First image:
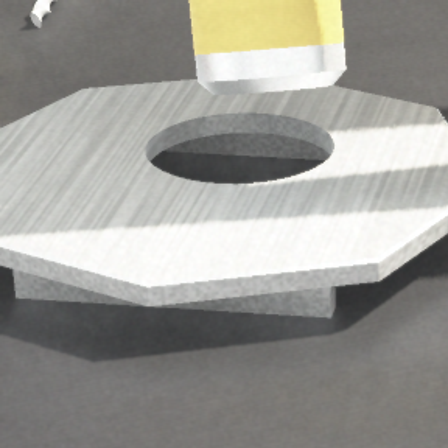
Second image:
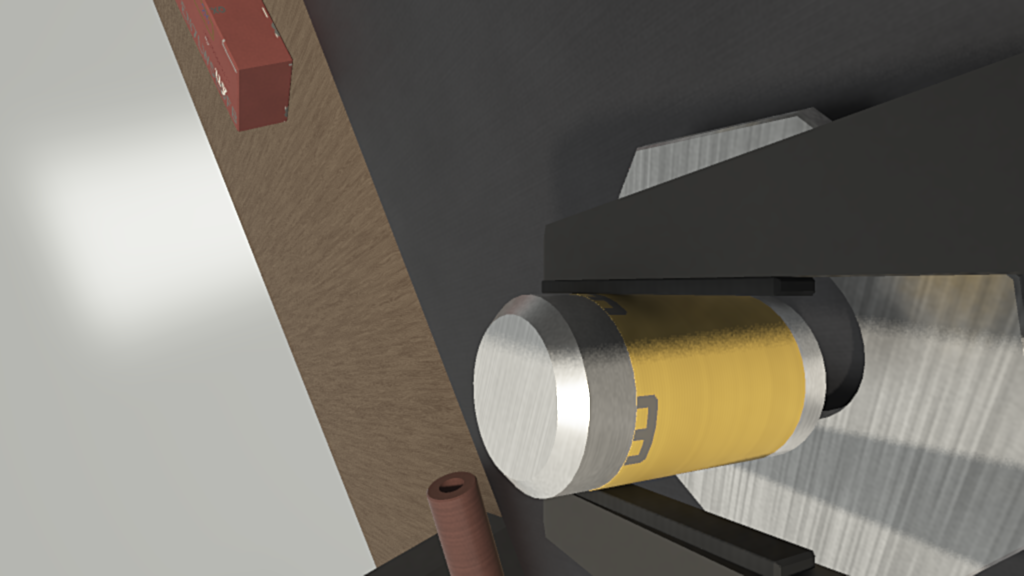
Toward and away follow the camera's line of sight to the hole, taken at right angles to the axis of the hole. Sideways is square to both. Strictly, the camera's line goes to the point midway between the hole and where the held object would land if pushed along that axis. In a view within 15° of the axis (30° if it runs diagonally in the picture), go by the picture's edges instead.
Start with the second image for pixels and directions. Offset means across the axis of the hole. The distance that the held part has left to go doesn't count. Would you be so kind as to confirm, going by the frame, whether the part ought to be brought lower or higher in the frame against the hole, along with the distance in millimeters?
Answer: Higher, 3.9 mm
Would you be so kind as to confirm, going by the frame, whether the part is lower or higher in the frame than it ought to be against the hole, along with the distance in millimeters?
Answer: Lower, 3.9 mm
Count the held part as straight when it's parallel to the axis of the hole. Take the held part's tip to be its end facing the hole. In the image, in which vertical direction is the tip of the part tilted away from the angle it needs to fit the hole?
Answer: Down
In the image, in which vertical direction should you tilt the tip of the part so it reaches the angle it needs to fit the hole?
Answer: Up
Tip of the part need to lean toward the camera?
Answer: Yes
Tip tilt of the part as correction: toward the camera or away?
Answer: As correction, the tip should be tilted 10° toward the camera.
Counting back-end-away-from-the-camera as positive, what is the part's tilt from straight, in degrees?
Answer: -10 degrees
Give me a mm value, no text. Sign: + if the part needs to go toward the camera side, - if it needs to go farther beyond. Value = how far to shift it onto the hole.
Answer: -3.2
